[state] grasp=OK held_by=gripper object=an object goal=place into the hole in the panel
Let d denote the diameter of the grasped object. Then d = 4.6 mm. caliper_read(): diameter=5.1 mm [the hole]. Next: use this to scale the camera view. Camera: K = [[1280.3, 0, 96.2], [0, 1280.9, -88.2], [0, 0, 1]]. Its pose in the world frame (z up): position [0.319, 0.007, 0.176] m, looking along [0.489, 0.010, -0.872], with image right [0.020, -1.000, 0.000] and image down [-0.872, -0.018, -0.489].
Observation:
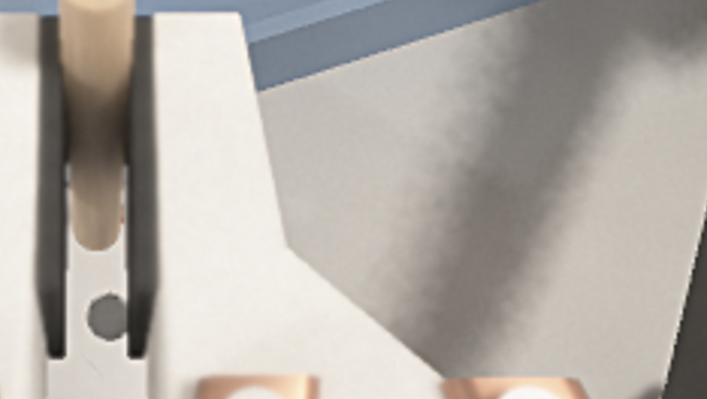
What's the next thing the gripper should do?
Move the object 1.6 mm right and 1.0 mm toward the bottom of the picture. Then push it straight in.
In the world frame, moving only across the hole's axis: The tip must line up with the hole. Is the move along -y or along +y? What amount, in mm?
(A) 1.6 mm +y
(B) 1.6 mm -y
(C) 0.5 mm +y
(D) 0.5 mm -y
B
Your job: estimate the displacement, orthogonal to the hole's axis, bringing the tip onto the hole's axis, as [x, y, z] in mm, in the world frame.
[-0.9, -1.6, 0.0]
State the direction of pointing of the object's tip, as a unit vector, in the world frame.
[0.00, 0.00, -1.00]
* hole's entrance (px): [109, 316]
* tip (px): [96, 227]
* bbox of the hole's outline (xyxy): [88, 294, 131, 338]
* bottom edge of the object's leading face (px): [96, 251]
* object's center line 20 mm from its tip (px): [96, 159]
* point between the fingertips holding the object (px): [96, 78]
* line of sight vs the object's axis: 15°
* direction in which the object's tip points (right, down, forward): [0.00, 0.49, 0.87]
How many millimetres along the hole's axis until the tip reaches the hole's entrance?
Unclear from nearly end-on: probably 29 to 46 mm. A side view would help.
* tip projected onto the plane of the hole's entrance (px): [96, 308]
